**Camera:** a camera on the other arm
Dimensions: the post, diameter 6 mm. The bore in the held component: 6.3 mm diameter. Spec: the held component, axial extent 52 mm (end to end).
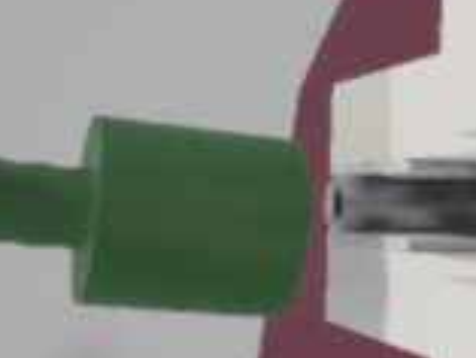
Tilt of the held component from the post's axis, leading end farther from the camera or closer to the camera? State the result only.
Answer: Farther

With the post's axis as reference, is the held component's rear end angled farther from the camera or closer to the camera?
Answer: Closer

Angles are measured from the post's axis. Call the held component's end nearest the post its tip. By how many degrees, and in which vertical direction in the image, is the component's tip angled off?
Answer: 4.0° down

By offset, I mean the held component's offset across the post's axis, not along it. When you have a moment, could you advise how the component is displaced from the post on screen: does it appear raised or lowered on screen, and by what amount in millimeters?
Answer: Lowered, 2.8 mm

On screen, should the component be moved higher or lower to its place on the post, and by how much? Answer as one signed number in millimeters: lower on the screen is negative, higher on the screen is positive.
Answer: +2.8 mm

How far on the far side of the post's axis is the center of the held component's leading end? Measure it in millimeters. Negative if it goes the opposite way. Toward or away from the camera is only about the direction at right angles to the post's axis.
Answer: -5.2

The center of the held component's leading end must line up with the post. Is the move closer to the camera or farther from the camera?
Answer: Farther
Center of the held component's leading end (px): (280, 228)
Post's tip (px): (329, 202)
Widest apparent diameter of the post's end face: 42 px
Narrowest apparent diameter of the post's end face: 9 px
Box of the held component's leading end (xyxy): [253, 139, 312, 318]
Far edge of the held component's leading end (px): (255, 225)
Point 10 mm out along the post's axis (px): (235, 199)

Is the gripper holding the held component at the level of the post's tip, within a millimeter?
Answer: No
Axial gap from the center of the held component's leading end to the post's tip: 6.0 mm
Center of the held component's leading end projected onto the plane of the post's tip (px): (339, 230)
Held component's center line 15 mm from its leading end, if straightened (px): (129, 224)
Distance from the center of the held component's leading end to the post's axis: 5.9 mm
